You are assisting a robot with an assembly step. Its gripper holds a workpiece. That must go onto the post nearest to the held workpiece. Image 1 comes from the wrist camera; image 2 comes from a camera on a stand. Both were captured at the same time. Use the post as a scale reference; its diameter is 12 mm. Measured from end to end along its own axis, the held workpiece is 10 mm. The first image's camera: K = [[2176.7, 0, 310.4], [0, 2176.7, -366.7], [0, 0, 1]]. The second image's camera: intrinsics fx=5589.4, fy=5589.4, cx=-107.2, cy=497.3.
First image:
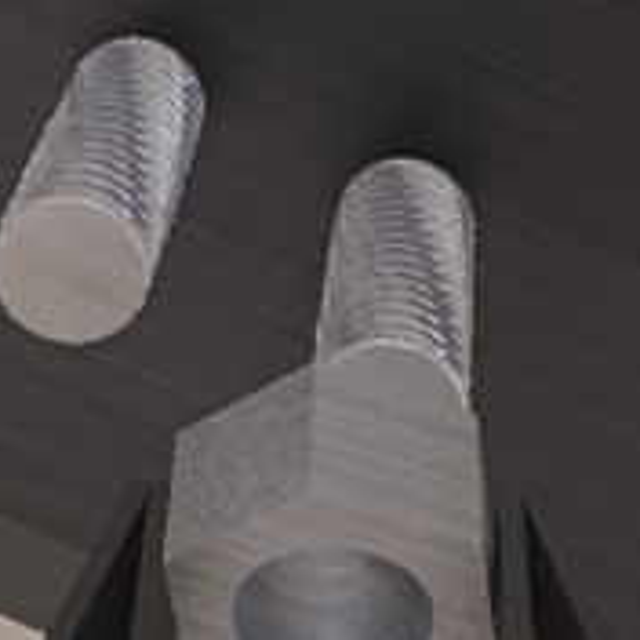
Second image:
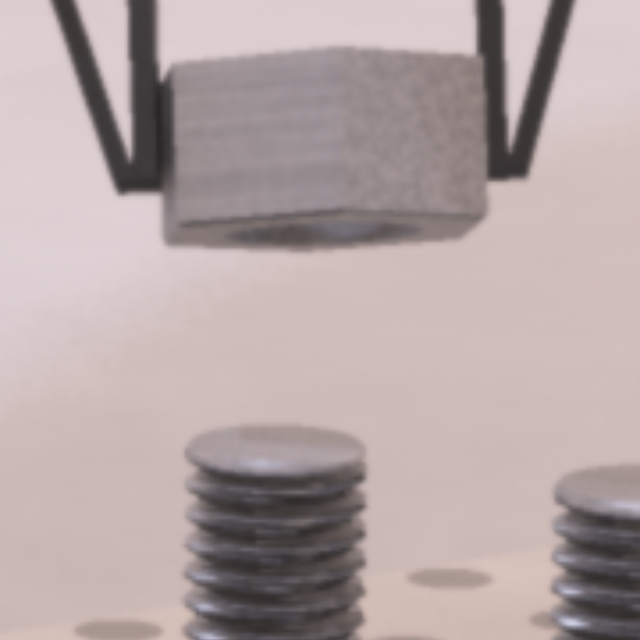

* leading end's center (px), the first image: x=336, y=481
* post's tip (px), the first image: x=387, y=414
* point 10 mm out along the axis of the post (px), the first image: x=381, y=495
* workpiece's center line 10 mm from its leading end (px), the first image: x=332, y=613
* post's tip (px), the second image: x=276, y=442
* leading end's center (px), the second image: x=323, y=233
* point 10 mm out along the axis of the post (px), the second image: x=278, y=288
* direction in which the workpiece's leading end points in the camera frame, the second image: [0.03, 1.00, -0.06]
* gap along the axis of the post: 14 mm
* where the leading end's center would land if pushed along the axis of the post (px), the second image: x=319, y=455
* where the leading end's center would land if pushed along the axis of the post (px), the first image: x=350, y=366
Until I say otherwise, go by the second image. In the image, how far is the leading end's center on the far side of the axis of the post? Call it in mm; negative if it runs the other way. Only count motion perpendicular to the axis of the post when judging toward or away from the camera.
-4
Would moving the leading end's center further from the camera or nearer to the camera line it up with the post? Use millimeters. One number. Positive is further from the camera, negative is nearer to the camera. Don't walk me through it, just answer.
4
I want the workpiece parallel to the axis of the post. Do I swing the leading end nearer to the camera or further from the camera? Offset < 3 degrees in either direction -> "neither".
further
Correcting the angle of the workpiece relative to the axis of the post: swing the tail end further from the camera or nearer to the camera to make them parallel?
nearer
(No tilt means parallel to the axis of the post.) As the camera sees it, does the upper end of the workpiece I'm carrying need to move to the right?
Yes
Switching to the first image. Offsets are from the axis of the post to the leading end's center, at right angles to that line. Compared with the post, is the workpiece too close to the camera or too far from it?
Too close
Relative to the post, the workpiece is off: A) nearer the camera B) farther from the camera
A
